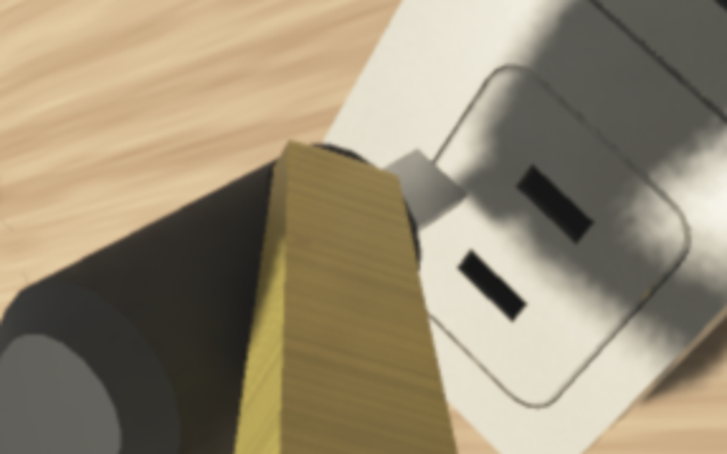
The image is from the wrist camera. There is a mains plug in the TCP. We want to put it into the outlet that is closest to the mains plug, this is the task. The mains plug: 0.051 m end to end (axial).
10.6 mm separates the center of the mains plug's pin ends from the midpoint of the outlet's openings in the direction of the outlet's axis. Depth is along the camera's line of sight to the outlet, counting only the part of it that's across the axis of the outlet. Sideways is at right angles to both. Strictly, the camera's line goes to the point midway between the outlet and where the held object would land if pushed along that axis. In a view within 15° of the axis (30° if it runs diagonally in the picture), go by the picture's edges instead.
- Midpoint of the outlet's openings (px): [522, 246]
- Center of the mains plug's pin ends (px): [407, 222]
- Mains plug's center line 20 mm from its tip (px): [286, 300]
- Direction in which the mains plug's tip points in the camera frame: [0.56, -0.38, 0.73]
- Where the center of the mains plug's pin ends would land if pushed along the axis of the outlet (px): [470, 183]
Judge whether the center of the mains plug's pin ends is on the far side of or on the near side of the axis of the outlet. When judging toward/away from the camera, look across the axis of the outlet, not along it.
Far side
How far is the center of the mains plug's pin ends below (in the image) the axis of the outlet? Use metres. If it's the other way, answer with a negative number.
-0.0079
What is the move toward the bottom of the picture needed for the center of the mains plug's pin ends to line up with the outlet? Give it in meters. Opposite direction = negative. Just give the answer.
0.0079
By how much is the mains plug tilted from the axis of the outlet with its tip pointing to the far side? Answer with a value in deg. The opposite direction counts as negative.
6
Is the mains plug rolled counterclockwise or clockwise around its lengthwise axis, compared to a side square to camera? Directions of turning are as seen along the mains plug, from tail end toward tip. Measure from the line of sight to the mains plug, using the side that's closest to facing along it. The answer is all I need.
Counterclockwise
